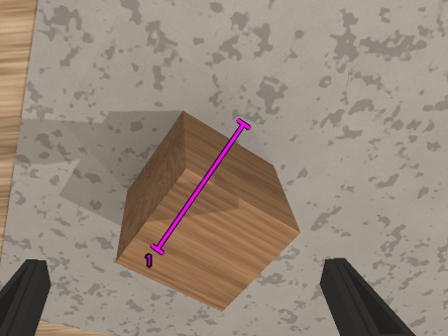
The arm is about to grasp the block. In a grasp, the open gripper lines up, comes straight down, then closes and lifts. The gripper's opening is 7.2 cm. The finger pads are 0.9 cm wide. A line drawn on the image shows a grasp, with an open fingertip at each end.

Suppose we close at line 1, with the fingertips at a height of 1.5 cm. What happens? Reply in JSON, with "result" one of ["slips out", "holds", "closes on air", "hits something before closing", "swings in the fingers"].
{"result": "holds"}
